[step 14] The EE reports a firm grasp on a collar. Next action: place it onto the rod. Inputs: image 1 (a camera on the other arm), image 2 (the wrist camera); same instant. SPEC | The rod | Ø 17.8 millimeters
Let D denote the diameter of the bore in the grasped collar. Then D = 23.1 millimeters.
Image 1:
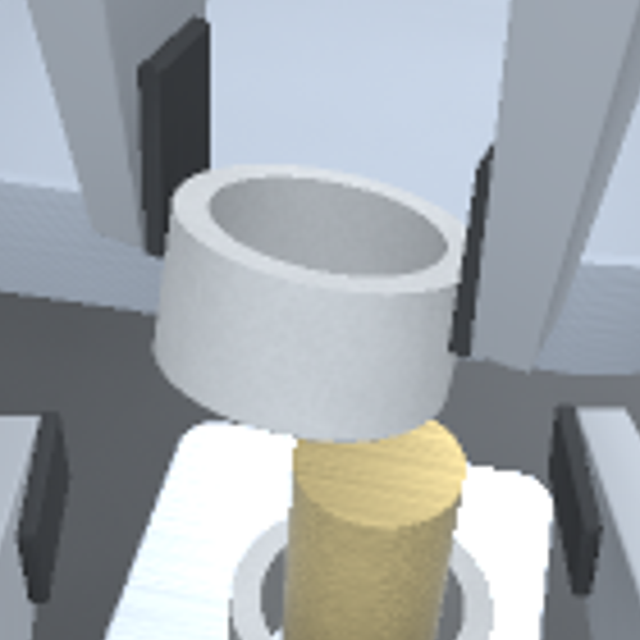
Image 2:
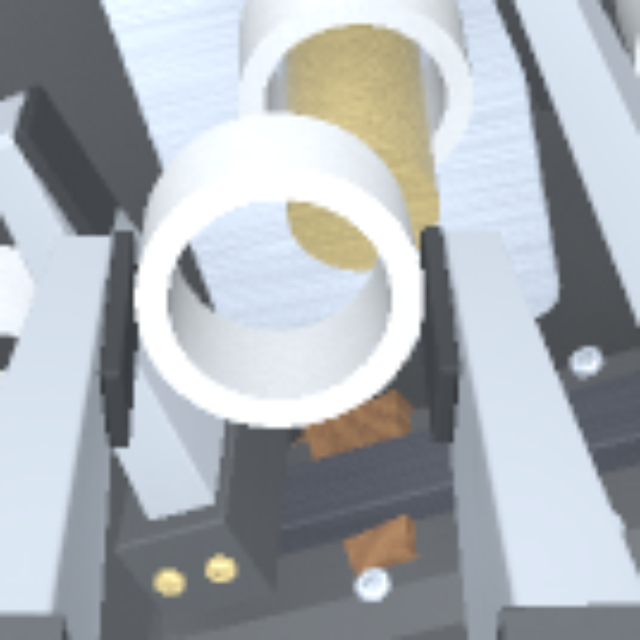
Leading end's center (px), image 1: (301, 365)
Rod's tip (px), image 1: (379, 462)
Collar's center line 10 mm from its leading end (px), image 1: (318, 275)
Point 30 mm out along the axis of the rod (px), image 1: (409, 218)
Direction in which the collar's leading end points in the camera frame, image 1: [-0.17, 0.84, 0.51]
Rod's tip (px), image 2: (363, 213)
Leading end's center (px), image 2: (276, 239)
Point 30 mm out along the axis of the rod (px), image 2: (378, 400)
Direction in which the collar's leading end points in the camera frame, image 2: [-0.03, -0.45, 0.89]
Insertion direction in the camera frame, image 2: [-0.01, -0.67, 0.75]
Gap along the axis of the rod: 0.007 m
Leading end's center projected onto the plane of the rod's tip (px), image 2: (276, 198)
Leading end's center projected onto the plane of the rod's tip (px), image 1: (298, 417)
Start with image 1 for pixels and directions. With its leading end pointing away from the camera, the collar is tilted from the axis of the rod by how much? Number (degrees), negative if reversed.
-14
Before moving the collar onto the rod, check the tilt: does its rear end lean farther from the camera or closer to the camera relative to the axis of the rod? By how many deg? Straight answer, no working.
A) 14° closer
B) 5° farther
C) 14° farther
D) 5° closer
C
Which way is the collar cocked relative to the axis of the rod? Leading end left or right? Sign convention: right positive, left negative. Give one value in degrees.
-6
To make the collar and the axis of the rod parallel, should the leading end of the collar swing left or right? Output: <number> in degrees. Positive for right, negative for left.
6
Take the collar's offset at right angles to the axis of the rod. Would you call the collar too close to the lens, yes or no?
No
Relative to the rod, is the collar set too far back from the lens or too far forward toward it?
Too far back from the lens, 6 mm.
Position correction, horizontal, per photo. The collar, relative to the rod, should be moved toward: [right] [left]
Right
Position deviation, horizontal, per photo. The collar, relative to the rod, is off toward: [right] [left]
Left
